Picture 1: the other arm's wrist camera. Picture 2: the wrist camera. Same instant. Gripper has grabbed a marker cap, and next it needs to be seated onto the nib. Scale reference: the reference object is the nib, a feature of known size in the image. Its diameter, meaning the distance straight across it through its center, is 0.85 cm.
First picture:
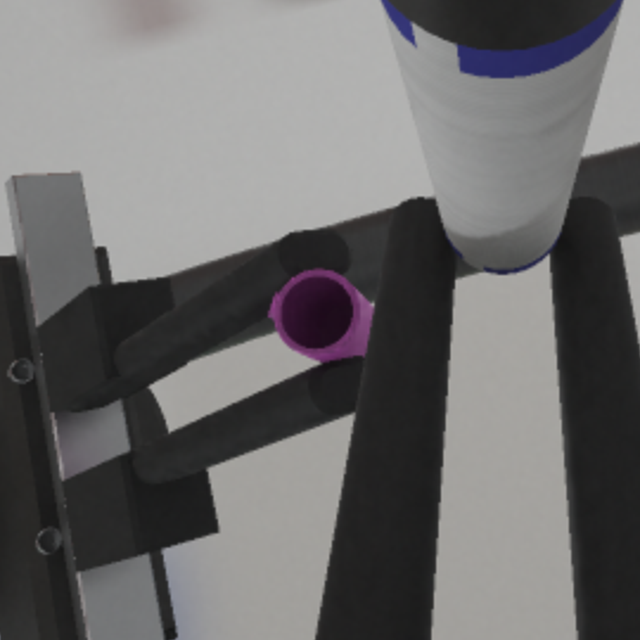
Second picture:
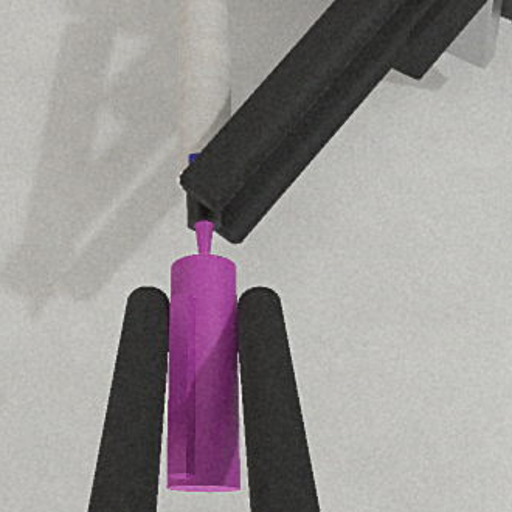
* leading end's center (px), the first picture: [316, 312]
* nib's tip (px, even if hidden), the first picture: [502, 244]
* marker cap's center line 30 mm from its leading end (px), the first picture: [348, 333]
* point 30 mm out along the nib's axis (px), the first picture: [503, 279]
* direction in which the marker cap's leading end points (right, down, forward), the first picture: [-0.01, -0.27, -0.96]
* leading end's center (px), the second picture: [203, 266]
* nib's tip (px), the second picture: [204, 254]
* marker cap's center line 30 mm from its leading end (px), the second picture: [203, 439]
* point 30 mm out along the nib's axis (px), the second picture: [204, 391]
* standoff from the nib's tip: 13.1 mm
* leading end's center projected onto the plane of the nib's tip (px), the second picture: [203, 200]
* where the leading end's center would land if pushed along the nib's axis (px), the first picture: [298, 299]
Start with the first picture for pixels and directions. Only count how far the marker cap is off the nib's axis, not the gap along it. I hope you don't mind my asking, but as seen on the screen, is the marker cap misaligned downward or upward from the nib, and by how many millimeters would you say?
Downward, 6.7 mm
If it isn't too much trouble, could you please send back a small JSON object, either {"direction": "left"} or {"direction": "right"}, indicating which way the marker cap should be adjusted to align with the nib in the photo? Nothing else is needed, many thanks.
{"direction": "right"}
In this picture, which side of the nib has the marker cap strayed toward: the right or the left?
It has strayed toward the left.
